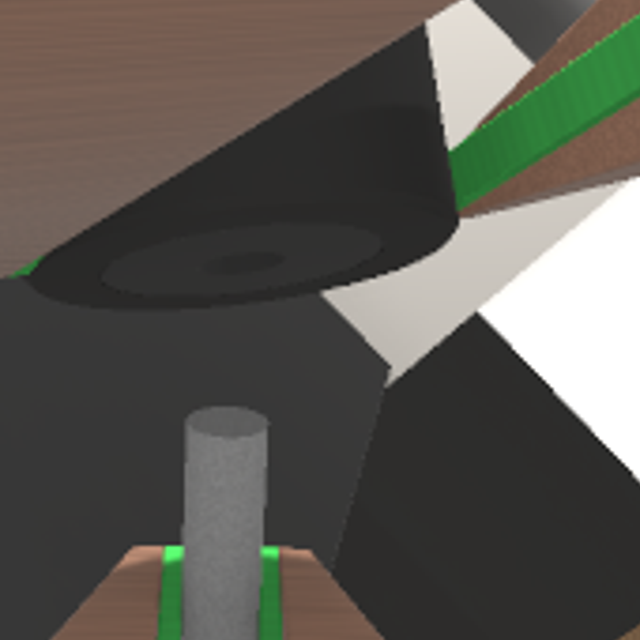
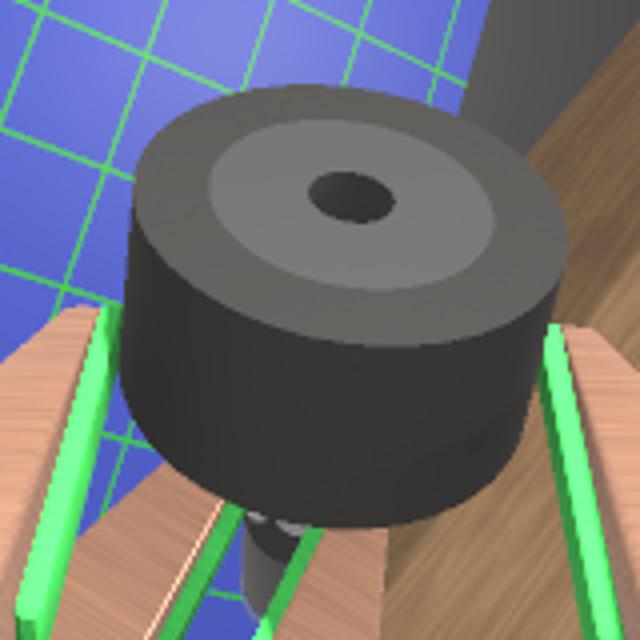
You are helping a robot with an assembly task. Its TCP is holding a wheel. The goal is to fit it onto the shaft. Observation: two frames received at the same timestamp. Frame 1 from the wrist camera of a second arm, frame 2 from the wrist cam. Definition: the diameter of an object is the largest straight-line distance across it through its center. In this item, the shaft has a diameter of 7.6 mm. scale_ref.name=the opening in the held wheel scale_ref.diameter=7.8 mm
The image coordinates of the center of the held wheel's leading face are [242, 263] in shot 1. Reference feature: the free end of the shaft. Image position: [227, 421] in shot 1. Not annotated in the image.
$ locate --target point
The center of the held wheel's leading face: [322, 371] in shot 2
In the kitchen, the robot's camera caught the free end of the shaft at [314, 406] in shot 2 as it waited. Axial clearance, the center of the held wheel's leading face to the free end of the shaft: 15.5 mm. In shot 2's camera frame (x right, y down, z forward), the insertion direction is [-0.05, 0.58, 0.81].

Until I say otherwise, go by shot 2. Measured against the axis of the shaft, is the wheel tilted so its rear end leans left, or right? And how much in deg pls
0°

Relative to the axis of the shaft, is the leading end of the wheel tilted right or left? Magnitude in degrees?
0°
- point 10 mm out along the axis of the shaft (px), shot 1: [231, 318]
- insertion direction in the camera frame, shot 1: [-0.03, 0.97, 0.23]
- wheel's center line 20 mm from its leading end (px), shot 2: [351, 197]
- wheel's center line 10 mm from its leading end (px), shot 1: [228, 157]

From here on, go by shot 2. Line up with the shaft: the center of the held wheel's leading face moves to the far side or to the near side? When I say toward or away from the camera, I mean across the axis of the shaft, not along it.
far side

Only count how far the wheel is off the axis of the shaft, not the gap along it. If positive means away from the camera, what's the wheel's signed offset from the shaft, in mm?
-1.5 mm

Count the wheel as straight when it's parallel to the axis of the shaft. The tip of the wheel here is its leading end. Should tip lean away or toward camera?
away

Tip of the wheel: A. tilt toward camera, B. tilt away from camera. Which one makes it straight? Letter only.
B
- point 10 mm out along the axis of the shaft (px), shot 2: [319, 374]
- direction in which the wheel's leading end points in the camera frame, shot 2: [-0.13, 0.90, 0.42]
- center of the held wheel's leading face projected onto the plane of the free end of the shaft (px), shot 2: [315, 421]
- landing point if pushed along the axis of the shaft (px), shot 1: [235, 427]

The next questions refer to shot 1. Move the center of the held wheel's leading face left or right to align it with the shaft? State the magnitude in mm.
left, 0.8 mm
